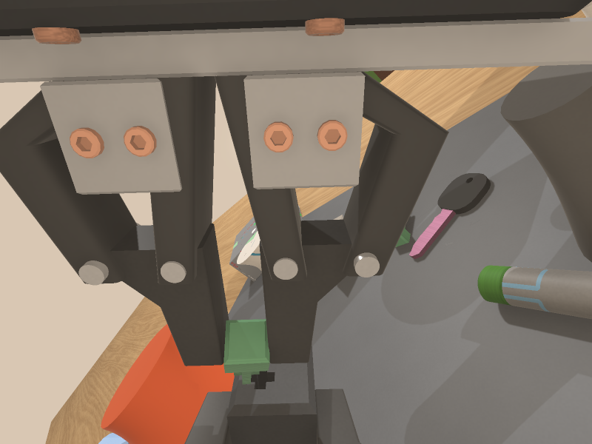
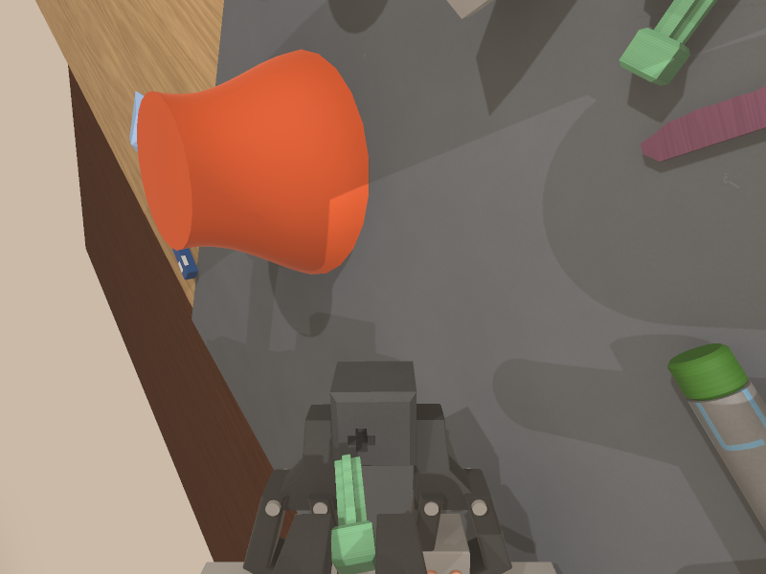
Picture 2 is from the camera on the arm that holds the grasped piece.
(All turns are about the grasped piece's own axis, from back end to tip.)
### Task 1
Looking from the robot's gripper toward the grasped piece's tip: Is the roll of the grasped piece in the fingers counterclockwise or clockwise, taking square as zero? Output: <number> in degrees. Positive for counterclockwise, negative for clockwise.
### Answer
4
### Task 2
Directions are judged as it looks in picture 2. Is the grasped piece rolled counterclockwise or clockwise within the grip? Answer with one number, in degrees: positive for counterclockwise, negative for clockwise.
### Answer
4
